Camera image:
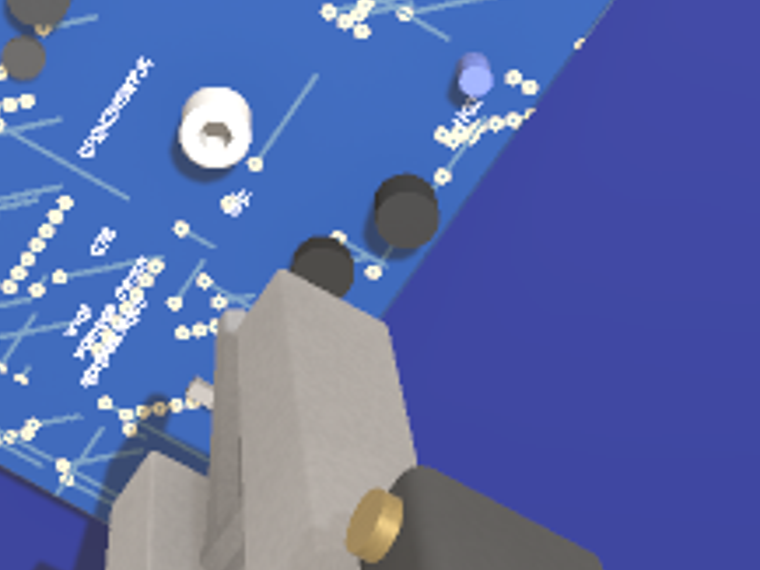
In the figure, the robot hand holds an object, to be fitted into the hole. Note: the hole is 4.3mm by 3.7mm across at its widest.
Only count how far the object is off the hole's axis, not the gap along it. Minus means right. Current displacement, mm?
-3 mm
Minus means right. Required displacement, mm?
3 mm
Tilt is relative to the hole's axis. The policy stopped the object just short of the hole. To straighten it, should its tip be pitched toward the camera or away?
Its tip should be pitched away from the camera.
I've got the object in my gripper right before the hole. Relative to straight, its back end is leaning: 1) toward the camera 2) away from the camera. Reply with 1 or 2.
2
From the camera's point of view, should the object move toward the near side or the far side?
Toward the near side.
